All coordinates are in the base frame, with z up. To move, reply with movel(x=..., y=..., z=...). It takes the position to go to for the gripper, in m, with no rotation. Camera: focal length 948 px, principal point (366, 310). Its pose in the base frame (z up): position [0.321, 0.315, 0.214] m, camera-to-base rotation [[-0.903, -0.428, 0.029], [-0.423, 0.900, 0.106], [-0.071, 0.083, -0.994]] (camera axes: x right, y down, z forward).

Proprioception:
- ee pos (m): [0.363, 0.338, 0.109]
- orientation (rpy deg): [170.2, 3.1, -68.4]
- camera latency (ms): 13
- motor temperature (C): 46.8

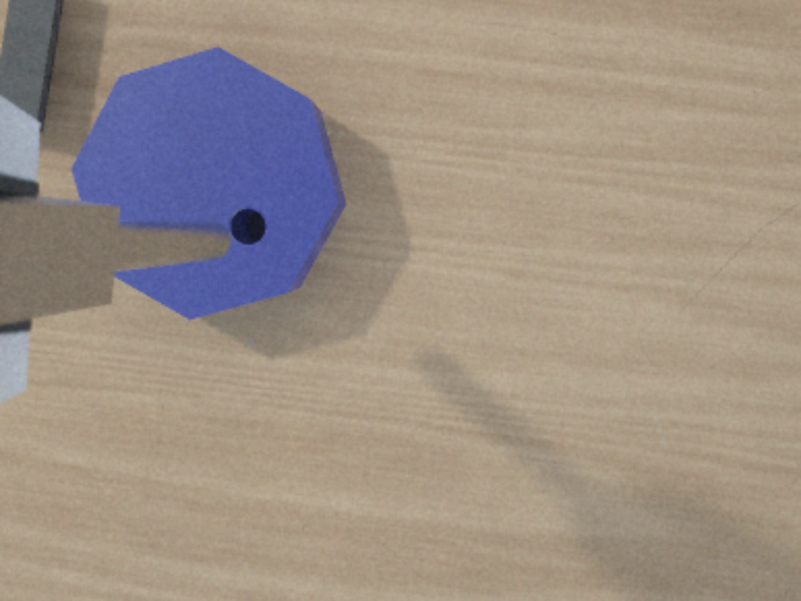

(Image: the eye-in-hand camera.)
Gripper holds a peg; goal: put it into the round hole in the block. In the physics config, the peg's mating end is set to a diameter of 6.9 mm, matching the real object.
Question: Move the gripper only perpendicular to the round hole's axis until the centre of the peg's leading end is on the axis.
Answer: movel(x=0.364, y=0.336, z=0.109)
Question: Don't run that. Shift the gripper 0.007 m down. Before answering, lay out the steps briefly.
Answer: Now at [0.363, 0.338, 0.109]
Move by [0.000, 0.000, -0.007]
x: 0.363 + 0.000 = 0.363
y: 0.338 + 0.000 = 0.338
z: 0.109 - 0.007 = 0.102
Answer: movel(x=0.363, y=0.338, z=0.102)
